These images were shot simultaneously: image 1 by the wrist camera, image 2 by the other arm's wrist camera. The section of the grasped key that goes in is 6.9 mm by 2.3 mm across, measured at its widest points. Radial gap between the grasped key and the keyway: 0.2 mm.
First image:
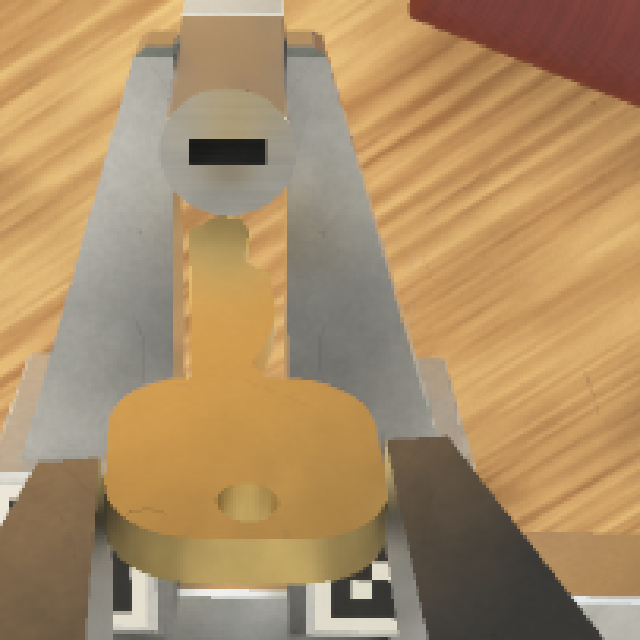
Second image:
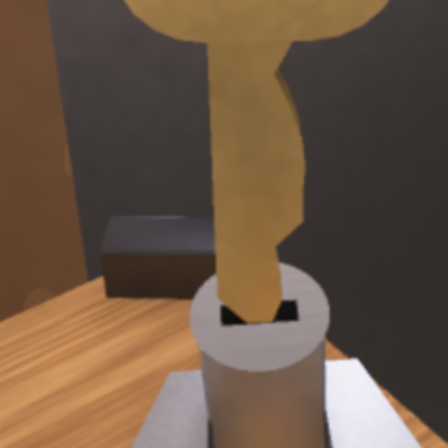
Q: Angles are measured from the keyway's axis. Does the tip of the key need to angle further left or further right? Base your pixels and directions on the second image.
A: Further right

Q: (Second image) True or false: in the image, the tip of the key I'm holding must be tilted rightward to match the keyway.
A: True

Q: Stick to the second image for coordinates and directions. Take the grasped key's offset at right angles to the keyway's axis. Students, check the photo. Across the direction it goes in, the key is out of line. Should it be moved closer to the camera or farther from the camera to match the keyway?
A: Farther

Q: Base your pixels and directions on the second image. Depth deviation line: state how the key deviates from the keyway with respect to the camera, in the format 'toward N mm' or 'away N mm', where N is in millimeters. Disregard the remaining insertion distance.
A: toward 4.8 mm

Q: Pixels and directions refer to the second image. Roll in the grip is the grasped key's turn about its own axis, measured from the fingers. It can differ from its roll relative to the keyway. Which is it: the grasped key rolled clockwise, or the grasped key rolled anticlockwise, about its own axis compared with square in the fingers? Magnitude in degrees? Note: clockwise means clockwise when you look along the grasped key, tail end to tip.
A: Clockwise, 4°

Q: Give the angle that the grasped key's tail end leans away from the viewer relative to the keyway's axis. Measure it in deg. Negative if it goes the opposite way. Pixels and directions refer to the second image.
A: +1

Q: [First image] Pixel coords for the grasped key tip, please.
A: (226, 227)

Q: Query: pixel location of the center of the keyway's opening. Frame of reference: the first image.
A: (227, 152)

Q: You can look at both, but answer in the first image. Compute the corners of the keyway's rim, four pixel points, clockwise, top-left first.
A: (189, 139), (266, 139), (266, 165), (189, 164)

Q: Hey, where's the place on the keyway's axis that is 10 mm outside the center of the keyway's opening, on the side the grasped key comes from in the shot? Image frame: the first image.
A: (225, 199)

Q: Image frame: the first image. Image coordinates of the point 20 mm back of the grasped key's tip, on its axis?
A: (234, 340)

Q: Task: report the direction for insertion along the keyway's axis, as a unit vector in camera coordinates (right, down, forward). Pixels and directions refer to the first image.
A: [0.05, -0.29, 0.96]

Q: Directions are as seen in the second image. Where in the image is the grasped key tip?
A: (259, 311)

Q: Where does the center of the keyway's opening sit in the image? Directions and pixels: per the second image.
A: (259, 313)

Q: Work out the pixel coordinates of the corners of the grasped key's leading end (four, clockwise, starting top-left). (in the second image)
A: (246, 301), (270, 301), (271, 322), (247, 322)

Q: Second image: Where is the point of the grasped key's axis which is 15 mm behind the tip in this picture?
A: (258, 176)

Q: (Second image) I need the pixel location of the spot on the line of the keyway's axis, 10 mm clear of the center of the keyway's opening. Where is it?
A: (253, 235)

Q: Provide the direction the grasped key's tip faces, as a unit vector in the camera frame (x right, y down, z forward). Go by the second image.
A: [0.03, 0.83, 0.56]

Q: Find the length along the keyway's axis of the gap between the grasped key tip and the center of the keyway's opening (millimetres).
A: 5.8 mm

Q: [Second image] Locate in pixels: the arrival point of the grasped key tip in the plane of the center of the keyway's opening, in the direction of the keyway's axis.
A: (262, 356)

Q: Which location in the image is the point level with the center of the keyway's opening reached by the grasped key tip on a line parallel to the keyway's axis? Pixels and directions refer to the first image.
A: (228, 199)
